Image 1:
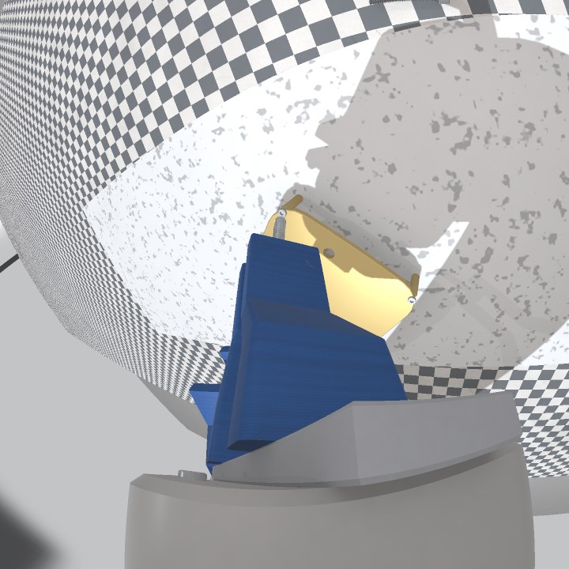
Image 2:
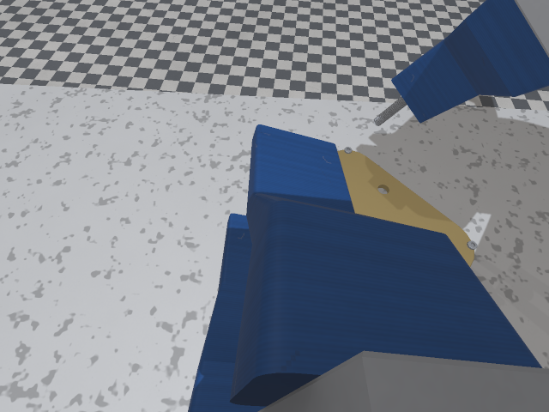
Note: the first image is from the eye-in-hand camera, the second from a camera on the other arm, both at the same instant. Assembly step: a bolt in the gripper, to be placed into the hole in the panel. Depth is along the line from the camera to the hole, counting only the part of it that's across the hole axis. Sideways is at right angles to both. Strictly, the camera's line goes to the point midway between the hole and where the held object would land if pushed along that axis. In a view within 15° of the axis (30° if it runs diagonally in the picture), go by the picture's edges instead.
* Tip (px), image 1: (280, 220)
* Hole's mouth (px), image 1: (328, 253)
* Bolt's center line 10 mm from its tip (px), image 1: (278, 233)
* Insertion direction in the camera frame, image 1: [0.46, -0.57, 0.69]
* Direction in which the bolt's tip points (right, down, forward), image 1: [0.07, -0.68, 0.73]
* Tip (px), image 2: (376, 122)
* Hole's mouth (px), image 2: (383, 189)
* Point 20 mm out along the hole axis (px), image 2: (397, 167)
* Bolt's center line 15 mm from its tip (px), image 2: (396, 106)
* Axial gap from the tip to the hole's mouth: 20.9 mm
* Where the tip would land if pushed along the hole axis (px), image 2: (365, 148)
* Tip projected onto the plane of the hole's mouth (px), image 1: (299, 203)
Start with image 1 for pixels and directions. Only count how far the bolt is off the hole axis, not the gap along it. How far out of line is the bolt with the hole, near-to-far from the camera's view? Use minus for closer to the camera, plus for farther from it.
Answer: -12.5 mm
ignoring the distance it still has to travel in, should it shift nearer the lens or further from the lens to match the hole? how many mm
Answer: further from the lens, 12.5 mm
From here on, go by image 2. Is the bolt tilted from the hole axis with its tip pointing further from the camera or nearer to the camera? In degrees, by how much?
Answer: Further, 2 deg
